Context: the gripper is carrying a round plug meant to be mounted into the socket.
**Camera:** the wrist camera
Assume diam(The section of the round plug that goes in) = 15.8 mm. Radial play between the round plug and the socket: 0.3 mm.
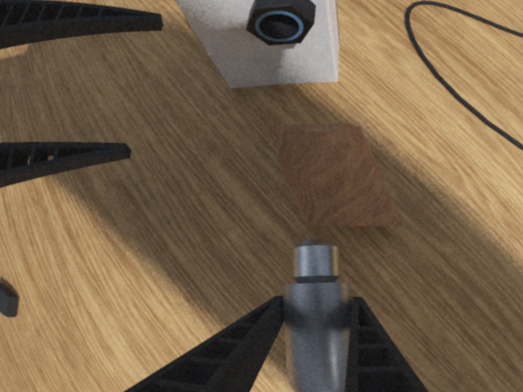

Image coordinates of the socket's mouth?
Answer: (279, 26)

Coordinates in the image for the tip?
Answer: (315, 241)

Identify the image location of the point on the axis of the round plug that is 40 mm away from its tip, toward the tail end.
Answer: (320, 362)

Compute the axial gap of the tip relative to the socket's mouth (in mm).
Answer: 85.0 mm

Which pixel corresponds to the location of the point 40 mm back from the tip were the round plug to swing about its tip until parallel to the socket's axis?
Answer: (315, 361)

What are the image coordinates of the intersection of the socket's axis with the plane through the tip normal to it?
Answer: (258, 239)

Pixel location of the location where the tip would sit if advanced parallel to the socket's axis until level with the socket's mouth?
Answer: (324, 34)

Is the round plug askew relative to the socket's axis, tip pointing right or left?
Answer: Left

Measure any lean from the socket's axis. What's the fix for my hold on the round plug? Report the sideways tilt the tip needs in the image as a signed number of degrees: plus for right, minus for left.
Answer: 2°

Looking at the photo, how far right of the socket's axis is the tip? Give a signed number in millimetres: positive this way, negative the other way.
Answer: 18.6

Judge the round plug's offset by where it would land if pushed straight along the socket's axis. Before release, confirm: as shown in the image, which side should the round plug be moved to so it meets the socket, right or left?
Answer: Left

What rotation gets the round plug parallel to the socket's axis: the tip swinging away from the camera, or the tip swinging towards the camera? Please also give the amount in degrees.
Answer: Towards, 3 degrees

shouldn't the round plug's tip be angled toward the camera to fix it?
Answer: yes

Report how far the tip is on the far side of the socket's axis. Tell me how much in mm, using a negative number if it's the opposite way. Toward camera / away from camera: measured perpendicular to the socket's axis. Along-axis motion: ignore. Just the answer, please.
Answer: 2.5
